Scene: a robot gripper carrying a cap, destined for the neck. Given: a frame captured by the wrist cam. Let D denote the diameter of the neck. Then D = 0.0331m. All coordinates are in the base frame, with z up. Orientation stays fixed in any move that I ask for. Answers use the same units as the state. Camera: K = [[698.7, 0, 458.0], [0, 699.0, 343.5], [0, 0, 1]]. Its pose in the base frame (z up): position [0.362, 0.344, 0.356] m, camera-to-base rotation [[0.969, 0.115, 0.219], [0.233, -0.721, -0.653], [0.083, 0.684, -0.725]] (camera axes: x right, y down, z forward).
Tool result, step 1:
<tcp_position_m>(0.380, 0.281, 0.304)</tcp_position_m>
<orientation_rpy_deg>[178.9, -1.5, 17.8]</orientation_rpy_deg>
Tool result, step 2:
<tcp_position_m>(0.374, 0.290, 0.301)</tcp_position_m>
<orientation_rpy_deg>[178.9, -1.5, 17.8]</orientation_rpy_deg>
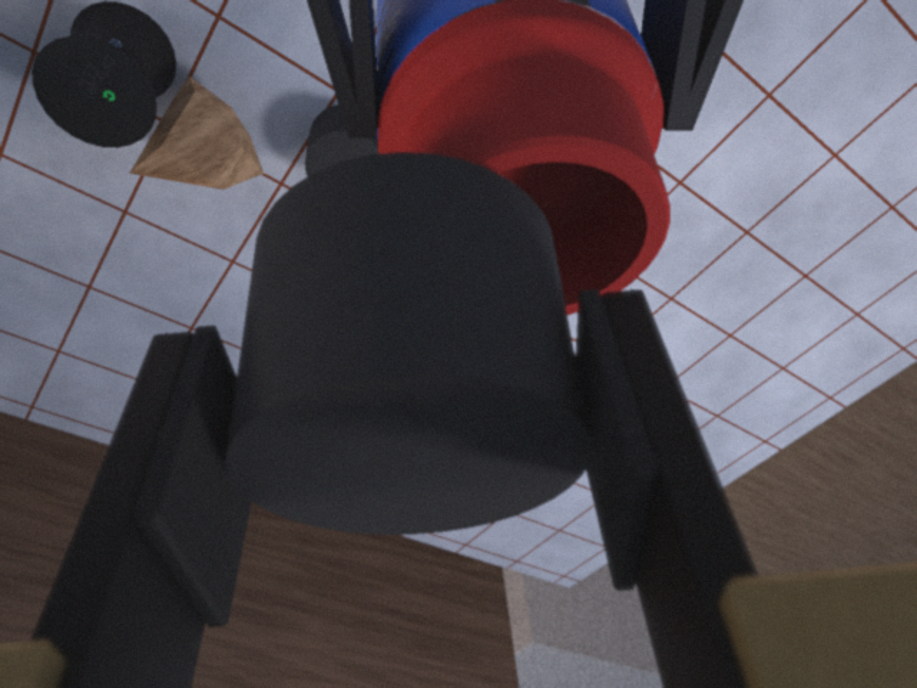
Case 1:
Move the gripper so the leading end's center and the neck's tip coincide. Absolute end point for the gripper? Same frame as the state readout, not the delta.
(0.390, 0.296, 0.301)
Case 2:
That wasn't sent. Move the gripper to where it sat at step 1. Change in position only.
(0.006, -0.009, 0.003)
